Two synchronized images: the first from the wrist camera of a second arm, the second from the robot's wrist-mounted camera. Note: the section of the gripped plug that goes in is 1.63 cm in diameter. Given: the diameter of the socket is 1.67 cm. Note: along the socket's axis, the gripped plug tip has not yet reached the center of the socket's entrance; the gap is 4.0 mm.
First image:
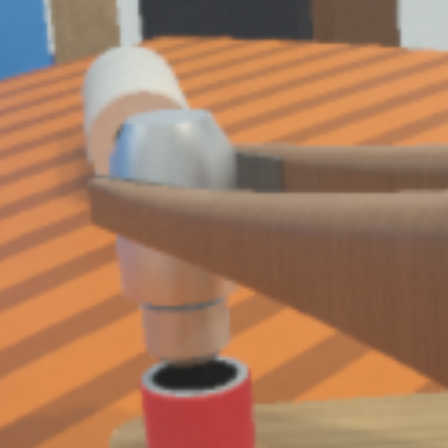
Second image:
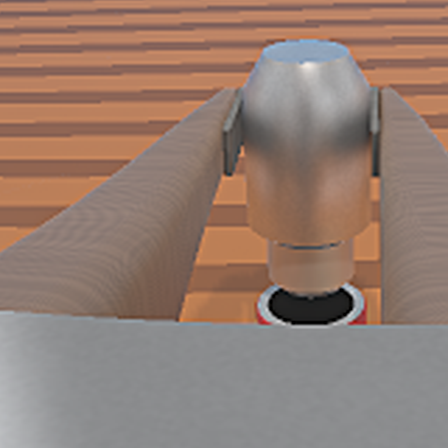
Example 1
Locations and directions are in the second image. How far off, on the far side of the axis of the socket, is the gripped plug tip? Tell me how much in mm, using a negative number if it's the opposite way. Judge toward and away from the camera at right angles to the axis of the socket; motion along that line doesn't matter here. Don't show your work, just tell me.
1.3
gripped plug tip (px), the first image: (188, 354)
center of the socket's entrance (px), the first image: (195, 375)
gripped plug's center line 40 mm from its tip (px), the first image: (171, 149)
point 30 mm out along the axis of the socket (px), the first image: (181, 224)
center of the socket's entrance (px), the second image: (310, 303)
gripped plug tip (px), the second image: (311, 282)
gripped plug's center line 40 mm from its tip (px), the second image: (306, 84)
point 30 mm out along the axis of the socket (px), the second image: (306, 160)
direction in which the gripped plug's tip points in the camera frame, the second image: [0.00, 0.96, 0.27]
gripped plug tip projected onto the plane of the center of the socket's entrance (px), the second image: (312, 299)
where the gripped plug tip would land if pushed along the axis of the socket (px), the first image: (190, 373)
